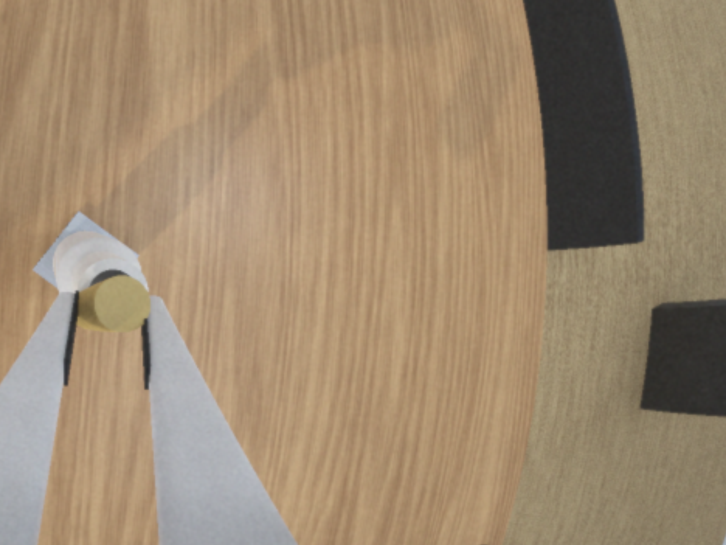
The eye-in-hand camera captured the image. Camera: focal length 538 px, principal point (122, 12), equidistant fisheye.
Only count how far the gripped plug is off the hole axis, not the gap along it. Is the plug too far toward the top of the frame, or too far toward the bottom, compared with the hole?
Too far toward the bottom
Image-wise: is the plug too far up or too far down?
Too far down
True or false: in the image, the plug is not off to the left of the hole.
False
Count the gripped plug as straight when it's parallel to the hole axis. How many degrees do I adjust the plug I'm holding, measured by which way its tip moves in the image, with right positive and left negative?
11°
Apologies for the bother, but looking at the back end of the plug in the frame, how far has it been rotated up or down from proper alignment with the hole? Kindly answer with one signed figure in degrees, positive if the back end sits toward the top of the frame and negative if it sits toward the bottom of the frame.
+13°
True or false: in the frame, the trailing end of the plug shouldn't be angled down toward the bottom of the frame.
False
